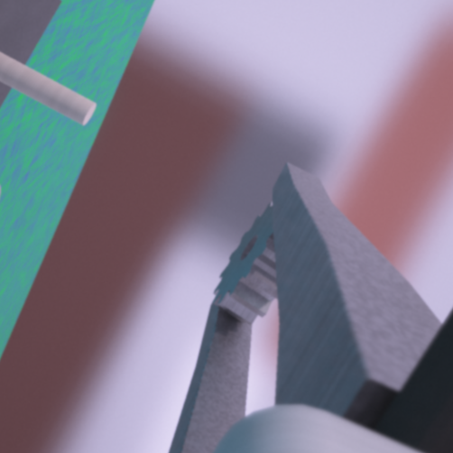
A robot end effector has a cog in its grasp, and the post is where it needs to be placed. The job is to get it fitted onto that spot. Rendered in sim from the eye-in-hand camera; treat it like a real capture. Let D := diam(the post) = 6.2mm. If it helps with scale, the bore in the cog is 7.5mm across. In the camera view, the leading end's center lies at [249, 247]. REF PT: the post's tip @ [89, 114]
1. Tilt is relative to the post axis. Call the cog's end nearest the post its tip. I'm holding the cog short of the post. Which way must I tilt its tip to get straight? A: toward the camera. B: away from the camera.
B
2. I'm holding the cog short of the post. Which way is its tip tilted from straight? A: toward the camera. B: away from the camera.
A
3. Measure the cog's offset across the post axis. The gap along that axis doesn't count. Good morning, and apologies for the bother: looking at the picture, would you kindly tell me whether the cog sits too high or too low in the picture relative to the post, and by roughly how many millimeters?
Too low, by 10.7 mm
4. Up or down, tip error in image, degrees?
Up 6°
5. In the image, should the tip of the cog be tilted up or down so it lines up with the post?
down
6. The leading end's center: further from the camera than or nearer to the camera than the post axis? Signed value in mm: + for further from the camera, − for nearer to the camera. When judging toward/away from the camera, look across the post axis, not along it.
-2.6
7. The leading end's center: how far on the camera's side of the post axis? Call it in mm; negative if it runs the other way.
2.6
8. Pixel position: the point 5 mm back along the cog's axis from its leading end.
[265, 258]
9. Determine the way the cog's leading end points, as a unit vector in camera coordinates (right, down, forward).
[-0.81, -0.57, -0.13]
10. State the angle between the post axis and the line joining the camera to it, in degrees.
79 degrees
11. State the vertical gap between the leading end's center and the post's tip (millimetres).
50.4 mm
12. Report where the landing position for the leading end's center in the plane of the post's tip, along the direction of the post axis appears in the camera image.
[65, 151]
